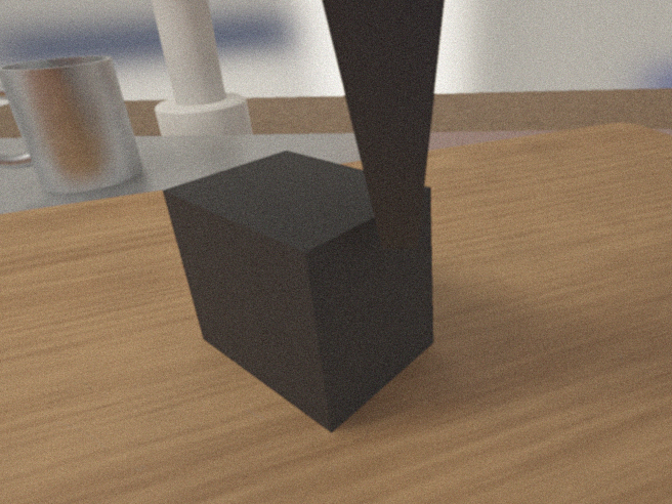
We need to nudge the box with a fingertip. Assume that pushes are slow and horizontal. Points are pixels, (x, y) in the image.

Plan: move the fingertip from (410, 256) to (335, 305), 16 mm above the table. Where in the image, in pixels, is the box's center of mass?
(305, 271)

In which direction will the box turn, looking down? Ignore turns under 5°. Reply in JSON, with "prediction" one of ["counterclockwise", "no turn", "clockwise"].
{"prediction": "clockwise"}
